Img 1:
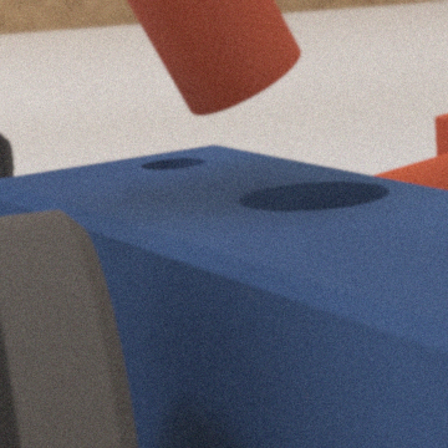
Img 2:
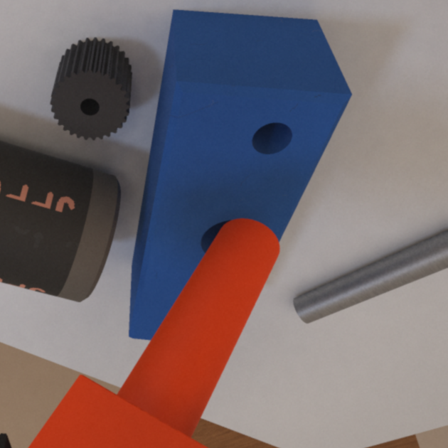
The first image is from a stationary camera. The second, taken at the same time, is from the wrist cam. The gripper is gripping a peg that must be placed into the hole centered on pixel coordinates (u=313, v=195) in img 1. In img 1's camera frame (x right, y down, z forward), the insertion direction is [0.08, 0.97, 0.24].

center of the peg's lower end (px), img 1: (245, 80)
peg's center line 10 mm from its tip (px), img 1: (212, 21)
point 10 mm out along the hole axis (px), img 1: (309, 125)
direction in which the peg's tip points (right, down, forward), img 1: [0.48, 0.79, 0.38]
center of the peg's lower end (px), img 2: (248, 243)
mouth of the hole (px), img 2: (232, 241)
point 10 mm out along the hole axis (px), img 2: (235, 263)
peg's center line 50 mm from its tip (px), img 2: (180, 366)
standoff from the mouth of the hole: 15.4 mm
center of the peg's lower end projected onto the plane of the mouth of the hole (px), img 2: (242, 208)
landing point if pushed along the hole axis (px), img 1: (252, 183)
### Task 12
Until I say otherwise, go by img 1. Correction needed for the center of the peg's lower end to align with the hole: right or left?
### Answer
right
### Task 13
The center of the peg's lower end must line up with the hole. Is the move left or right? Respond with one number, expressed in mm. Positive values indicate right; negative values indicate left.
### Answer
8.7
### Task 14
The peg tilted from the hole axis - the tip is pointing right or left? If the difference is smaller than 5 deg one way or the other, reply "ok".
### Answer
right
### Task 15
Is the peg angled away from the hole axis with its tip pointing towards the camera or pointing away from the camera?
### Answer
away
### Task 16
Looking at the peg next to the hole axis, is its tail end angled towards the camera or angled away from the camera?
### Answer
towards
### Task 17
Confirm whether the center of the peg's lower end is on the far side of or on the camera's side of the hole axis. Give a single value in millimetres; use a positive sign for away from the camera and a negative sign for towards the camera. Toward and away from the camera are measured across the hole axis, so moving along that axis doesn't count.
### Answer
13.2
